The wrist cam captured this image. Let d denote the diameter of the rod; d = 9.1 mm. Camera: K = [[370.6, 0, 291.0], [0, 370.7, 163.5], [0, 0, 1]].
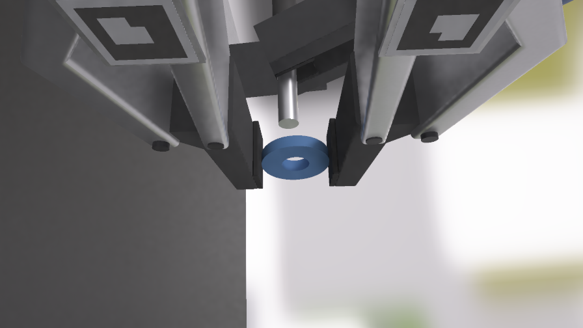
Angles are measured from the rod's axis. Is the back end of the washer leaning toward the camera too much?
Yes
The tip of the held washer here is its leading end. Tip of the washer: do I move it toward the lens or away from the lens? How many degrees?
Toward the lens, 6°
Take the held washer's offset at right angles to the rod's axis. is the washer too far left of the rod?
no
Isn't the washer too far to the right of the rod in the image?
Yes
